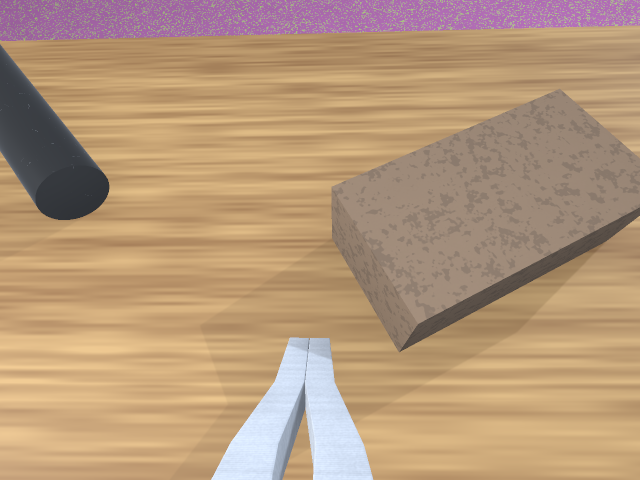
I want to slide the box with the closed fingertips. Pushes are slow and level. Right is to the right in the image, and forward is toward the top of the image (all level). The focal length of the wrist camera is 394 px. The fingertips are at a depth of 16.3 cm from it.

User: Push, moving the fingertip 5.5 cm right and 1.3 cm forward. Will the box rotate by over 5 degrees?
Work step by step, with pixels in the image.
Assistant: The push goes from [309, 350] to [438, 319].
In the image, it goes mostly right.
The center of mass is at [481, 216]. Projected to the push's height, it's at [474, 228].
The push's line passes below the center of mass.
Pushing right, below the center of mass, turns it counterclockwise.
Answer: Yes.

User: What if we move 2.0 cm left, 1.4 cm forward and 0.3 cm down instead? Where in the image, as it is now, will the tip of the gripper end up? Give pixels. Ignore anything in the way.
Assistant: [265, 320]

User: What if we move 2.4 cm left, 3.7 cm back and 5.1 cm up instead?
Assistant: [203, 453]
